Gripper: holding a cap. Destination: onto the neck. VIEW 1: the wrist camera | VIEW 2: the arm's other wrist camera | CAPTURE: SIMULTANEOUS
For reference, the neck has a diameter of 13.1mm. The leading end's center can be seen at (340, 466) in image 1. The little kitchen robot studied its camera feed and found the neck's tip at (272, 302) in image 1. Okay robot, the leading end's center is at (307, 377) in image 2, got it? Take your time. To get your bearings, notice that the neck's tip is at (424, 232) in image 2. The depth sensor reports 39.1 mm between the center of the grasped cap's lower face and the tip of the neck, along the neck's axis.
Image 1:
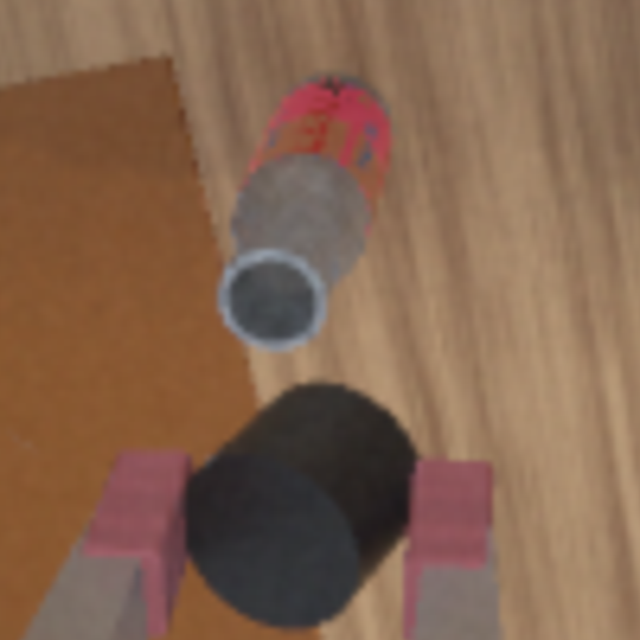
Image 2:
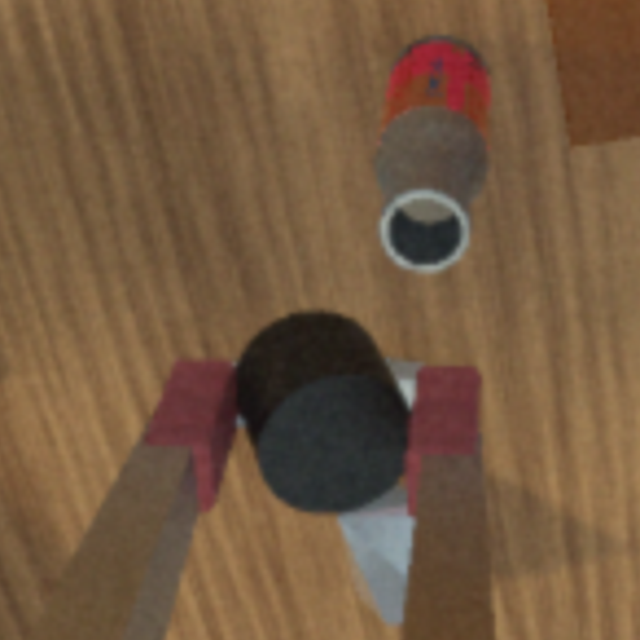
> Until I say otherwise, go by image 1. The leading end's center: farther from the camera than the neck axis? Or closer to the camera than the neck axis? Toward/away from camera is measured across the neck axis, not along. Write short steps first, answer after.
Image 1: leading end at (340, 466), neck at (272, 302)
Image 2: leading end at (307, 377), neck at (424, 232)
Let g be the gap along the axis, d the offset away from image 1's camera, and s the offset to the right in image 1
s ≈ 11.9 mm
In image 1 it looks 13.0 mm out along the axis: 0.44 g + 0.9 d - 0.05 s = 13.0
In image 2 it looks 18.8 mm out along the axis: 0.44 g - 0.88 d - 0.17 s = 18.8
Solving: g = 39.2 mm, d = -4.1 mm
So: closer
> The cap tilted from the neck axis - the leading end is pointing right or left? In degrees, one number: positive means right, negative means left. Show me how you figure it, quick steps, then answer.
Leading end at (340, 466)
10 mm back along its center line: (294, 514)
If it were straight, that would be at (328, 519)
The difference has a component of 33.4 px left
At about 10.62 px/mm, that's 33.4 / 10.62 = 3.1 mm
Its back end leans asin(3.1 / 10) = 18° that way, so its leading end points right
So: 18
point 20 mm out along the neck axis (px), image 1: (245, 379)
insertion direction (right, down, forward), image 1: [0.03, -0.46, 0.89]
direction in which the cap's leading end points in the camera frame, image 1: [0.36, -0.42, 0.83]
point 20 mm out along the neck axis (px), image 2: (418, 299)
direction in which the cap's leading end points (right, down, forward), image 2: [-0.33, -0.46, 0.83]
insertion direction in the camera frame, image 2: [0.00, -0.48, 0.88]
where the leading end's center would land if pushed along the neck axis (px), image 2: (337, 234)
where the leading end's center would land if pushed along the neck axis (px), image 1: (378, 301)
